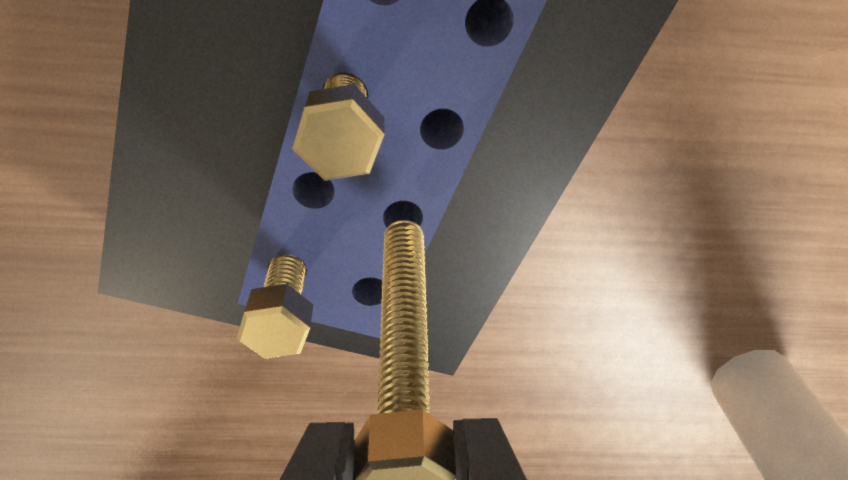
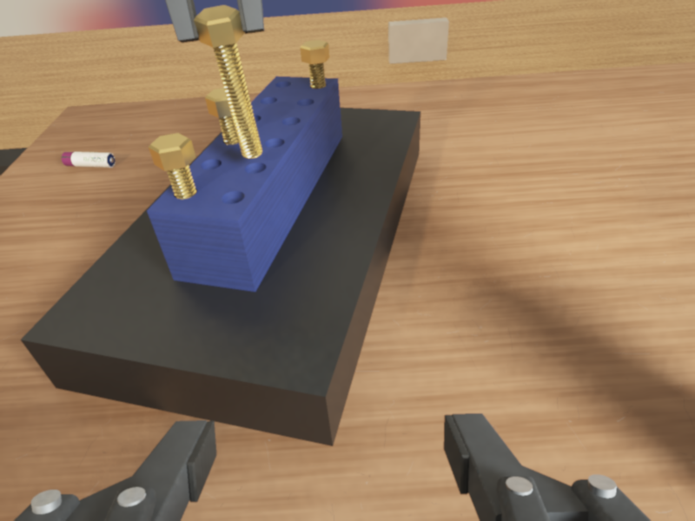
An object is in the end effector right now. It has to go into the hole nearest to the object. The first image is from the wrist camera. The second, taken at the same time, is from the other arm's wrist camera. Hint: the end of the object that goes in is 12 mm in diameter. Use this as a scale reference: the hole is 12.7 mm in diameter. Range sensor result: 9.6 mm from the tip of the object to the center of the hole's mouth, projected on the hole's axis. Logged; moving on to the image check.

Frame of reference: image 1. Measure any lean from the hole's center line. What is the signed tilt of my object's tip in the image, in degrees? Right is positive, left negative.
2.2°
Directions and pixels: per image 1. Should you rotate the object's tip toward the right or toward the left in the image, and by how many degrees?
Toward the left, 2.2°
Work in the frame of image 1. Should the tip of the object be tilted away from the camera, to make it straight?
Yes
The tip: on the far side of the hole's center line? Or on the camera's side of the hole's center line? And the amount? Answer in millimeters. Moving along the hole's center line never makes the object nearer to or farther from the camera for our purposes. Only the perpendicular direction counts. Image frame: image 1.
0.2 mm to the camera's side
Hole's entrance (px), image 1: (403, 217)
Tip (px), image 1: (404, 234)
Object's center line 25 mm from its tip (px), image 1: (403, 294)
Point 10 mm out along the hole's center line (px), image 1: (404, 235)
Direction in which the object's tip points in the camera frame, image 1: [-0.03, -0.66, 0.75]
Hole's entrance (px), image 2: (255, 168)
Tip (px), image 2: (252, 153)
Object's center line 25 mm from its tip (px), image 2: (242, 114)
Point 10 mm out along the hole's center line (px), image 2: (252, 152)
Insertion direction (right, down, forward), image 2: [0.06, 0.76, 0.65]
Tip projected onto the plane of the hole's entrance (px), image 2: (255, 167)
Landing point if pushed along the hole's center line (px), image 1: (403, 217)
